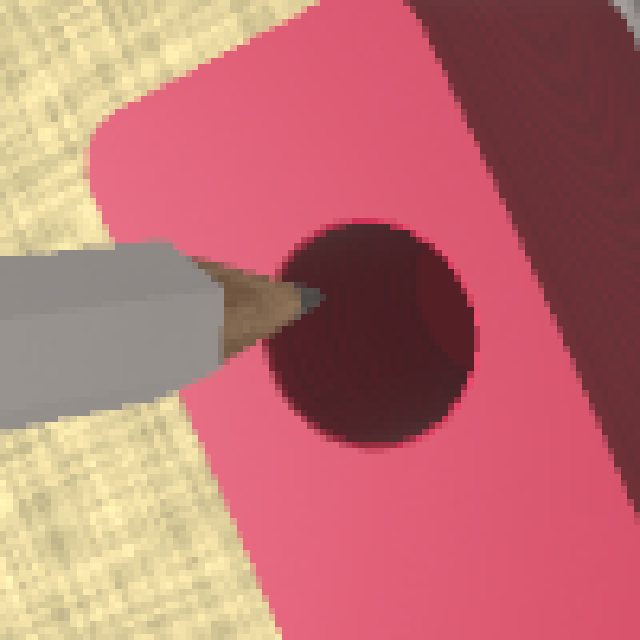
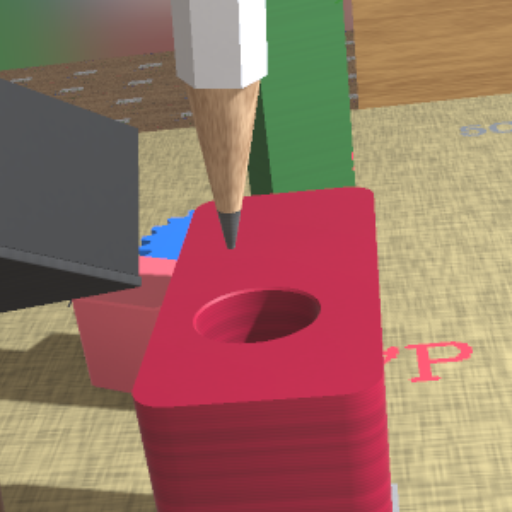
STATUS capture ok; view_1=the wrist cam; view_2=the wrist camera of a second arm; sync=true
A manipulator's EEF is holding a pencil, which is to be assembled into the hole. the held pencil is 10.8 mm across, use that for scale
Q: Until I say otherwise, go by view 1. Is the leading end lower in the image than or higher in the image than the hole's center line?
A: higher
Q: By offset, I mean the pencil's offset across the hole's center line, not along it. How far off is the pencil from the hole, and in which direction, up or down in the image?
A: 4 mm up
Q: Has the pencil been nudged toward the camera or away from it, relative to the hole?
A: Toward it
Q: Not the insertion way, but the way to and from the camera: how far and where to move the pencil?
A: 1 mm farther from the camera
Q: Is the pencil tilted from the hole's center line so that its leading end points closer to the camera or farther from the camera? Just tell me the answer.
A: closer
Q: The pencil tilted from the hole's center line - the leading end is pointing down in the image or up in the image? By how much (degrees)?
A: 4° down
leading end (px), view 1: [315, 296]
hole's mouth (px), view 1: [369, 334]
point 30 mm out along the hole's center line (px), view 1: [218, 388]
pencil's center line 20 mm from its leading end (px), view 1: [176, 318]
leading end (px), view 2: [230, 247]
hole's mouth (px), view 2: [256, 313]
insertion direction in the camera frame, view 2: [0.12, 0.82, 0.56]
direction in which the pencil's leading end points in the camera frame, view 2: [0.03, 0.78, 0.63]
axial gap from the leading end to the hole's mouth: 11 mm
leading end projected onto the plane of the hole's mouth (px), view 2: [242, 326]
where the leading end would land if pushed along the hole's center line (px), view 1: [368, 281]
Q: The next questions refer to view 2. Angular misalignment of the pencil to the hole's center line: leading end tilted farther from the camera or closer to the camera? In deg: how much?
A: 5° farther
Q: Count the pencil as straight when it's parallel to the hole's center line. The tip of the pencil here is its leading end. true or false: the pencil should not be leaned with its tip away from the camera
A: true
